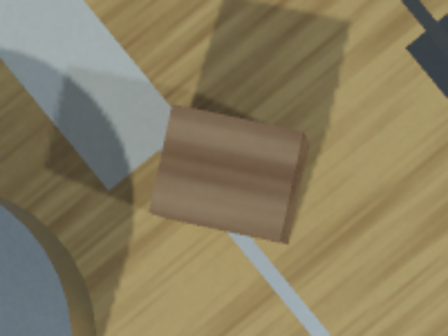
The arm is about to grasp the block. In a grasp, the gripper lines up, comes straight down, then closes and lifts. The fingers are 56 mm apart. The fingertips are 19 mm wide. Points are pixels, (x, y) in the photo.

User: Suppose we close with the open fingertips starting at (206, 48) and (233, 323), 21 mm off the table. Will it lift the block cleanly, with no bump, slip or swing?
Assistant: Yes
